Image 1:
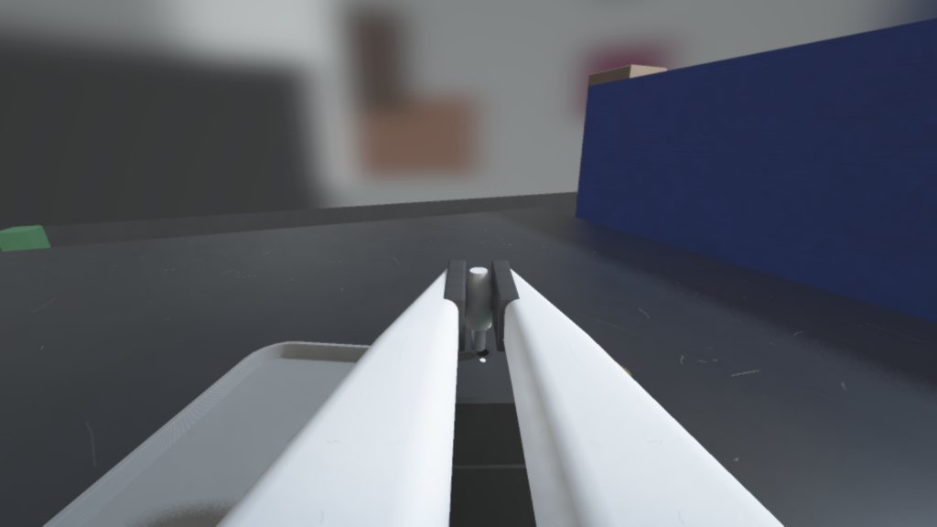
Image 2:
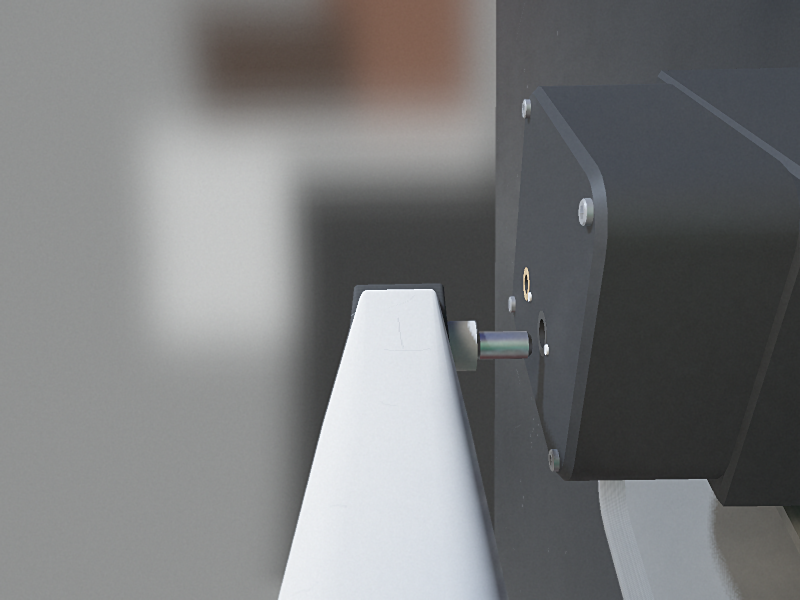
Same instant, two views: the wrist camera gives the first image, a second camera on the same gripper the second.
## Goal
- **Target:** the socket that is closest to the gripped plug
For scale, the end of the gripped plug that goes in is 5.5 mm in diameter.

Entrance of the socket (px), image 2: (542, 333)
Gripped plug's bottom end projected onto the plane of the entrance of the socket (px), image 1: (477, 354)
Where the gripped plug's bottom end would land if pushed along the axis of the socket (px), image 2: (542, 344)
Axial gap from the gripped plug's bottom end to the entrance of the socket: 2.4 mm
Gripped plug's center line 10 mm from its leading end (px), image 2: (479, 345)

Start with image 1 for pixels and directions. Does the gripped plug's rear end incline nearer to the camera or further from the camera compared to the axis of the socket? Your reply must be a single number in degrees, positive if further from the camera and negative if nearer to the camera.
0.0
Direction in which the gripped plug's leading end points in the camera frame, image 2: [1.00, -0.02, -0.01]
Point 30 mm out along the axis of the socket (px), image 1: (482, 282)
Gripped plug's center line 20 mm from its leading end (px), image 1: (478, 302)

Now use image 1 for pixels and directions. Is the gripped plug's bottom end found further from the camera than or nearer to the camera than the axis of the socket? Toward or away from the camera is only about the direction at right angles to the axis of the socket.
Nearer
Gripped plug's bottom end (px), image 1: (478, 349)
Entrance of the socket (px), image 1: (481, 352)
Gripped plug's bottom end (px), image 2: (530, 344)
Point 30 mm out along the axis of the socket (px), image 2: (391, 336)
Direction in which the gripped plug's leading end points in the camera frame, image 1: [0.00, 0.94, 0.33]
